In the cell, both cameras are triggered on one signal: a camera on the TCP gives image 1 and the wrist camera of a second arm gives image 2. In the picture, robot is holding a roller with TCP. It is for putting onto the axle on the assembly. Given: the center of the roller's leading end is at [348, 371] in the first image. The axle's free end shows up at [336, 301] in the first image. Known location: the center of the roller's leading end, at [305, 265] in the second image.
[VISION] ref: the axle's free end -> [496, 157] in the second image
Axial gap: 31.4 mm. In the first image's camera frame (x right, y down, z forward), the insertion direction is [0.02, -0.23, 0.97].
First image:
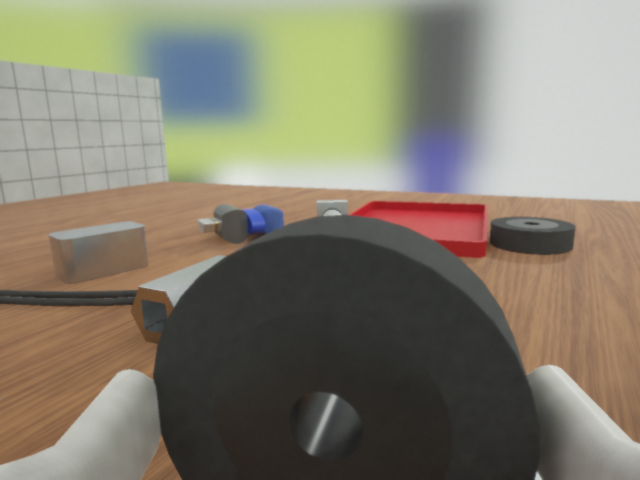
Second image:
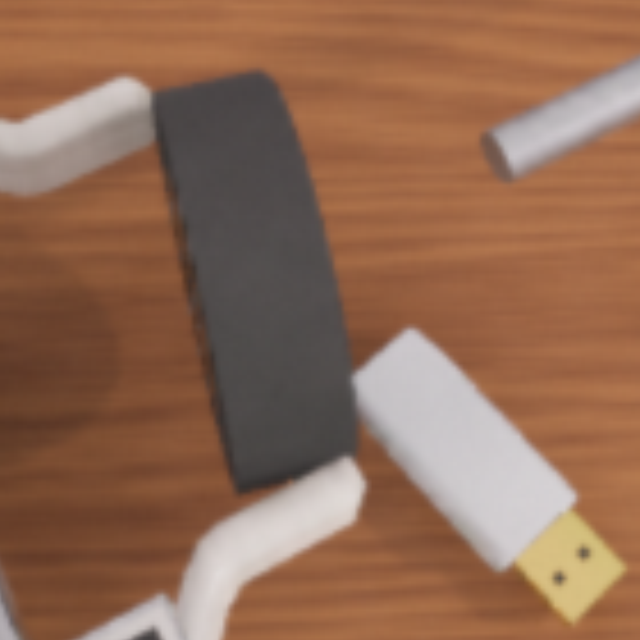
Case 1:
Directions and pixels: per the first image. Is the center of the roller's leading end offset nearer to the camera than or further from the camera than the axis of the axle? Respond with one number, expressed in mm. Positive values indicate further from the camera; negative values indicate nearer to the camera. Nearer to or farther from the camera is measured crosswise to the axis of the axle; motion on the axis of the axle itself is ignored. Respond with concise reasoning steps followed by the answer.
The first image: leading end at [348, 371], axle at [336, 301]
The second image: leading end at [305, 265], axle at [496, 157]
Let g be the gap along the axis, d the offset away from the first image's camera, and s the offset to the right in the first image
s ≈ 1.4 mm
In the first image it looks 11.8 mm out along the axis: 0.36 g + 0.93 d - 0.02 s = 11.8
In the second image it looks 29.4 mm out along the axis: 0.94 g + 0.33 d - 0.13 s = 29.4
Solving: g = 31.3 mm, d = 0.6 mm
Answer: 0.6
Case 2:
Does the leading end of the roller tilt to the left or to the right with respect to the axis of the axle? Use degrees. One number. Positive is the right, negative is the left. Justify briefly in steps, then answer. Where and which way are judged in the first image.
Leading end at [348, 371]
10 mm back along its center line: [334, 403]
If it were straight, that would be at [351, 405]
The difference has a component of 16.3 px to the left
At about 6.7 px/mm, that's 16.3 / 6.7 = 2.4 mm
Its tail end leans asin(2.4 / 10) = 14° that way, so its leading end points to the right
Answer: 14
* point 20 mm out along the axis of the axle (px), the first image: [338, 339]
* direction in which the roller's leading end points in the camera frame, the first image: [0.26, -0.22, 0.94]
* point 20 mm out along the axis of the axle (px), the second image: [373, 218]
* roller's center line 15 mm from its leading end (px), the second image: [196, 289]
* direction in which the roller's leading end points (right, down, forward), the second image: [0.97, -0.20, 0.14]
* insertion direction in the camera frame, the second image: [0.88, -0.41, 0.24]
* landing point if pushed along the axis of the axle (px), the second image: [501, 167]
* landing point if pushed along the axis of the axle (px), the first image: [342, 303]
